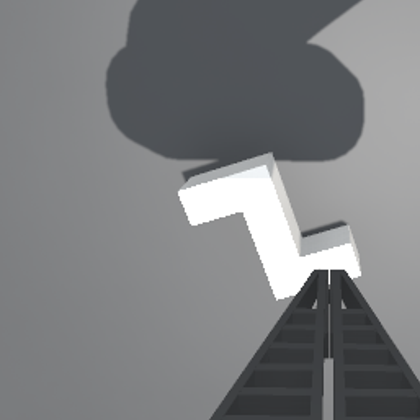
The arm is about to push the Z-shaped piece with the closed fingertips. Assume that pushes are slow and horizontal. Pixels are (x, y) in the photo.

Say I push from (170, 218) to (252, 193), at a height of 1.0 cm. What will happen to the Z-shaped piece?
It slides, and turns clockwise by about 25° (seen from above).

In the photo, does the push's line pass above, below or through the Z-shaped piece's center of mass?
Above it

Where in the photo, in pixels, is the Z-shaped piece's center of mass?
(274, 225)

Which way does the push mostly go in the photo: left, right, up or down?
right
